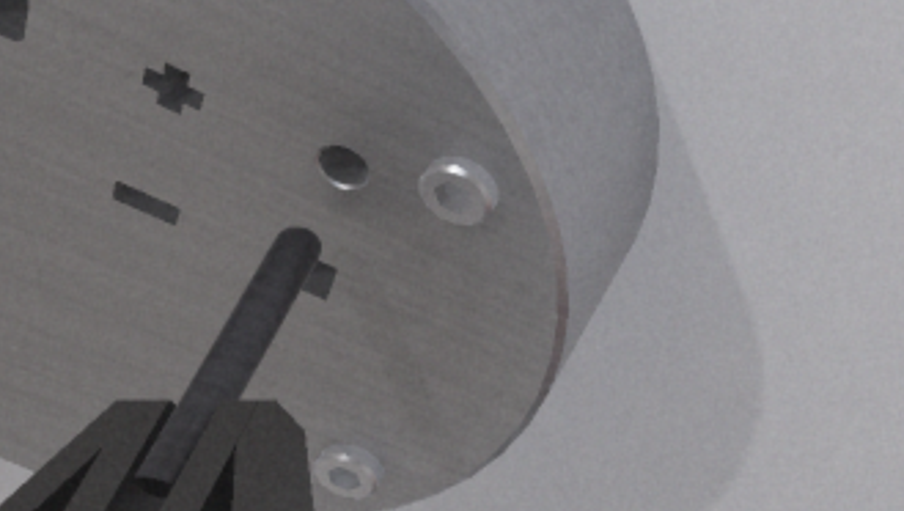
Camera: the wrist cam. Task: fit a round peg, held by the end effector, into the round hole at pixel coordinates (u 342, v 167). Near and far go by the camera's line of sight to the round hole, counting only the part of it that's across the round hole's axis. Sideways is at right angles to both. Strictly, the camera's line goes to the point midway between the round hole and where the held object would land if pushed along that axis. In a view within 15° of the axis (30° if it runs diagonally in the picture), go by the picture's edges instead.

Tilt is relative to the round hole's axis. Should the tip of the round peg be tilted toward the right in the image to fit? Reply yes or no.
yes
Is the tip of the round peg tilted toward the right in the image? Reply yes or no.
no
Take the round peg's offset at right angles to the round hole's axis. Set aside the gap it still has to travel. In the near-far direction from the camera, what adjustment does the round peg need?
Move it nearer the camera.
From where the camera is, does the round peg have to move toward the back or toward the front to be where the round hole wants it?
front
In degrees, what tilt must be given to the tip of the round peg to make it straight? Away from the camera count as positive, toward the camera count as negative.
+14°
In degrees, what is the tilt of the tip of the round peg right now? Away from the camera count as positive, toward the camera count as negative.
-14°
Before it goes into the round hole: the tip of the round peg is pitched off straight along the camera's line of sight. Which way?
Toward the lens
